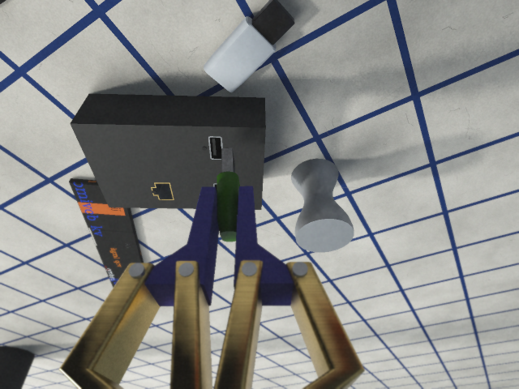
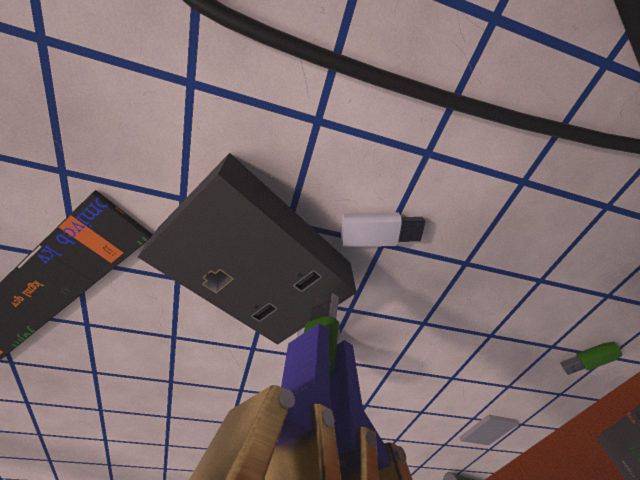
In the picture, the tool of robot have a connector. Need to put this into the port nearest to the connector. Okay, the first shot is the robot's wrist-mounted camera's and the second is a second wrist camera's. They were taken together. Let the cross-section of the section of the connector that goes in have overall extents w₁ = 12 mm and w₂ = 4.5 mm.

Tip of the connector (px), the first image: (228, 155)
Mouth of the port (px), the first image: (216, 148)
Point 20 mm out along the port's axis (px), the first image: (211, 179)
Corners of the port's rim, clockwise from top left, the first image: (209, 137), (220, 137), (222, 158), (211, 158)
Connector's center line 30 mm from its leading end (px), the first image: (229, 222)
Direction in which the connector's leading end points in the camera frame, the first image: [-0.05, -0.91, 0.41]
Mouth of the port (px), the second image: (307, 281)
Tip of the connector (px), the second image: (325, 298)
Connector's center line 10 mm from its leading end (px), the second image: (322, 319)
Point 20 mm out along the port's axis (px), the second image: (308, 313)
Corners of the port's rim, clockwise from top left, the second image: (294, 285), (313, 271), (320, 277), (301, 290)
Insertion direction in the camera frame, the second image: [-0.04, -0.57, 0.82]
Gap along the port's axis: 10 mm
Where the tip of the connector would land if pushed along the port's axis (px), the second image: (324, 283)
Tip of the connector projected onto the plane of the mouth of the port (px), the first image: (229, 140)
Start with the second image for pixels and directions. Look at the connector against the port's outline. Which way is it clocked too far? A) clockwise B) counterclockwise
B
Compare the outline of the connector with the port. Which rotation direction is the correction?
Clockwise
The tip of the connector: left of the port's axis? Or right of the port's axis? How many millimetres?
Right, 8 mm
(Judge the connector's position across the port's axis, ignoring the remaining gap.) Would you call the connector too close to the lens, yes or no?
No
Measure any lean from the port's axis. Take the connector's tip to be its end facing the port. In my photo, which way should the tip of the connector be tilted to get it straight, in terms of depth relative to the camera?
Away from the camera
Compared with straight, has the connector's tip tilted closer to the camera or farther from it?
Closer to the camera.
